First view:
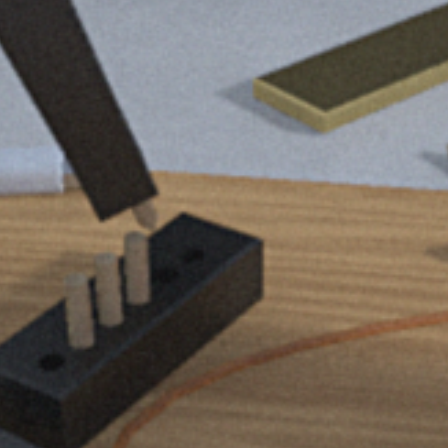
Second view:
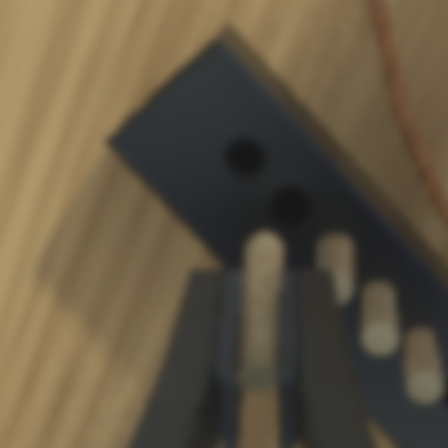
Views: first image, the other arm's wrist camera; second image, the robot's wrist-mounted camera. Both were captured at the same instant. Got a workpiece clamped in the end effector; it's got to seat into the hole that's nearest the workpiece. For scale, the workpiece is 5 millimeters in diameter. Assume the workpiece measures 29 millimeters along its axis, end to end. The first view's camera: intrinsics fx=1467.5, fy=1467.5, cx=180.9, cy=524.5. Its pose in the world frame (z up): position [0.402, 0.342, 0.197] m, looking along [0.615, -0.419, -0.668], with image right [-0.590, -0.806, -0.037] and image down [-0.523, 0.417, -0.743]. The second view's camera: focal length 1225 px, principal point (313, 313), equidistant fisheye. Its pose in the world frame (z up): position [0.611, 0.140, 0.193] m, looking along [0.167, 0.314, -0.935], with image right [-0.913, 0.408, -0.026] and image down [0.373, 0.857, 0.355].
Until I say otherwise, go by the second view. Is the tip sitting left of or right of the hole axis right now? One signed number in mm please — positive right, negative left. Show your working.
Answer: Tip at (265, 236), hole at (290, 206)
Gap along the axis ≈ 10.2 mm
Pushed straight in, it lands at (269, 216)
Its miss has a component of 18.5 px left
Scale that way ≈ 6.69 px/mm
Offset = 18.5 / 6.69 = 2.8 mm
Answer: -2.8
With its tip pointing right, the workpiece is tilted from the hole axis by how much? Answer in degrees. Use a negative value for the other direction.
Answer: -5
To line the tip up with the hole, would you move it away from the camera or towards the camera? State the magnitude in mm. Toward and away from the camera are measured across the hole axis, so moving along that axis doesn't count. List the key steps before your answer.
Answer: The second view: tip at (265, 236), hole at (290, 206)
The first view: tip at (153, 229), hole at (165, 275)
Let g be the gap along the axis, d the offset away from the second view's camera, and s the offset to the right in the second view
s ≈ -2.8 mm
In the second view it looks 4.8 mm out along the axis: 0.28 g + 0.96 d + 0.03 s = 4.8
In the first view it looks 10.1 mm out along the axis: 0.85 g + 0.01 d - 0.53 s = 10.1
Solving: g = 10.1 mm, d = 2.1 mm
Answer: towards, 2.1 mm
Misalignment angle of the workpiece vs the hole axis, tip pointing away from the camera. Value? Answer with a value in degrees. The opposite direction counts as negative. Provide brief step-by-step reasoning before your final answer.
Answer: Tip at (265, 236)
20 mm back along its center line: (260, 330)
If it were straight, that would be at (255, 283)
The difference has a component of 48.7 px away from the camera
At about 7.31 px/mm, that's 48.7 / 7.31 = 6.7 mm
Its tail end leans asin(6.7 / 20) = 20° that way, so its tip points towards the camera
Answer: -20
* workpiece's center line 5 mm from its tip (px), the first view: (145, 212)
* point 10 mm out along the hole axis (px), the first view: (163, 236)
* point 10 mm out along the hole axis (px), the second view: (287, 225)
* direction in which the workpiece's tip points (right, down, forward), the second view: [0.00, -0.65, 0.76]
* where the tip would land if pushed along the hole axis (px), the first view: (155, 269)
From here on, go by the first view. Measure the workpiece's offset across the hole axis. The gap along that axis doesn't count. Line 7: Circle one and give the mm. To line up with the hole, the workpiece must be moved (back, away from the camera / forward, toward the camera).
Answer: Forward, toward the camera, 2.8 mm
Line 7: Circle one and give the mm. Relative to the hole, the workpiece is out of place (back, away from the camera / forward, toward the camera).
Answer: Back, away from the camera, 2.8 mm
